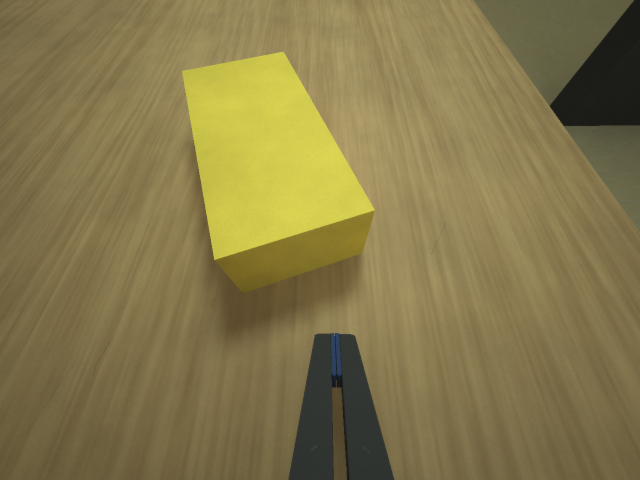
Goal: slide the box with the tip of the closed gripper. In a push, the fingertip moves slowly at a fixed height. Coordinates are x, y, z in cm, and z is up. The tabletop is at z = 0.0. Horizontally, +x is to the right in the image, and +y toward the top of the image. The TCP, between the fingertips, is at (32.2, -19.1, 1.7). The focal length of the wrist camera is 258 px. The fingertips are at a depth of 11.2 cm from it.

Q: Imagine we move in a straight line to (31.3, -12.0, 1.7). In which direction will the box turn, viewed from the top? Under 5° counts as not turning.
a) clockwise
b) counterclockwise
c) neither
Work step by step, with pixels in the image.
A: The push goes from (334, 338) to (314, 206).
In the image, it goes mostly up.
The center of mass is at (266, 155). Projected to the push's height, it's at (267, 160).
The push's line passes right of the center of mass.
Pushing up, right of the center of mass, turns it counterclockwise.
Answer: b

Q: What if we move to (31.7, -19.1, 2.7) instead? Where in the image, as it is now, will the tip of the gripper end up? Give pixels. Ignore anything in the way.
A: (322, 334)
